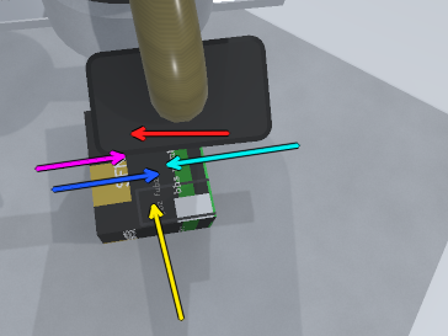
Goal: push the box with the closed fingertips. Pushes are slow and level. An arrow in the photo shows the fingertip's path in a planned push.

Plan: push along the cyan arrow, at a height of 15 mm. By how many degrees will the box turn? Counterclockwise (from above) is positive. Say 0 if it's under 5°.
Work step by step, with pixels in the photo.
The push goes from [297, 145] to [169, 164].
In the photo, it goes mostly left.
The center of mass is at [147, 169].
The push's line passes through the center of mass.
Pushing left, through the center of mass, slides it with almost no turn.
Answer: 0
